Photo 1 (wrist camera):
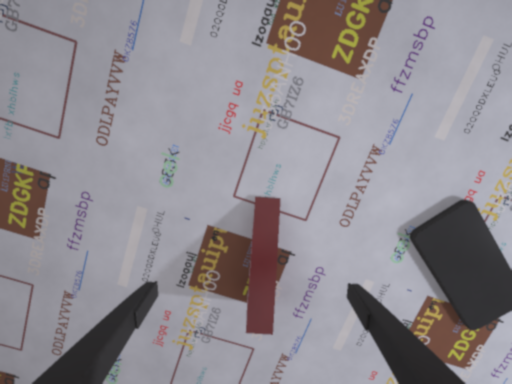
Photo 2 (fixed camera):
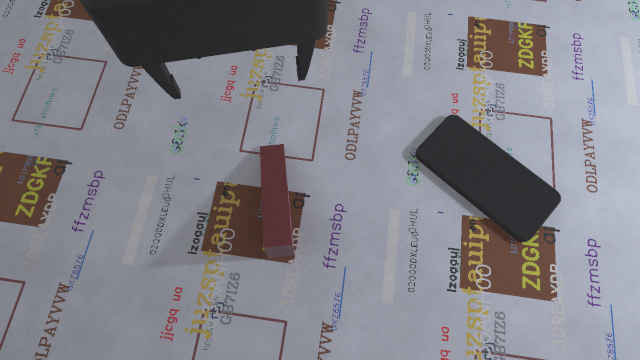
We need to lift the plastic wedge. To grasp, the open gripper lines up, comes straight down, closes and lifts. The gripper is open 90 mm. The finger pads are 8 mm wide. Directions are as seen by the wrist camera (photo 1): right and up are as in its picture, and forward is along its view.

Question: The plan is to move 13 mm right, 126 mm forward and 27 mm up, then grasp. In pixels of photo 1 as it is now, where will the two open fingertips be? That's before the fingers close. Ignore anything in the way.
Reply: [221, 211] and [314, 212]

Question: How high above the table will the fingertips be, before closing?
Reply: 10 mm

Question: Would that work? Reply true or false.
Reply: false

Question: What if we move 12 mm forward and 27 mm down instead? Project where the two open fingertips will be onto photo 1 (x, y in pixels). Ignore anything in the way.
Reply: [167, 330] and [338, 331]

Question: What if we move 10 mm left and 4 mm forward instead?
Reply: [142, 284] and [324, 286]

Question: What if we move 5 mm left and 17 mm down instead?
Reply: [148, 324] and [336, 326]

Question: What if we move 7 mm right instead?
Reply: [173, 288] and [362, 290]
